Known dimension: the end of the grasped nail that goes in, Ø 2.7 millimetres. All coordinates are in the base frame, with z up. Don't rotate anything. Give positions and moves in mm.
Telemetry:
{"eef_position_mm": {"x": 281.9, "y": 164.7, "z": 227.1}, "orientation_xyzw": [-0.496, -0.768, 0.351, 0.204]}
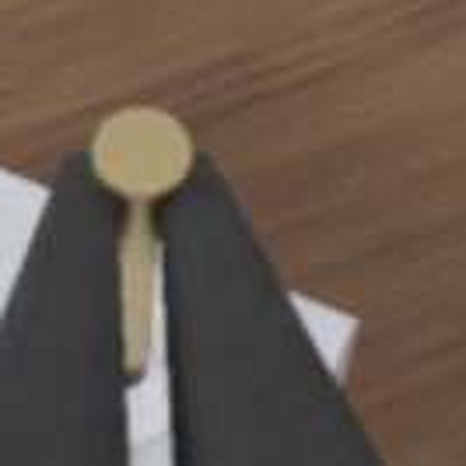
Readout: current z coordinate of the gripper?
227.1
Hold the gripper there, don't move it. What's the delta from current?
{"x": 0.0, "y": 0.0, "z": 0.0}
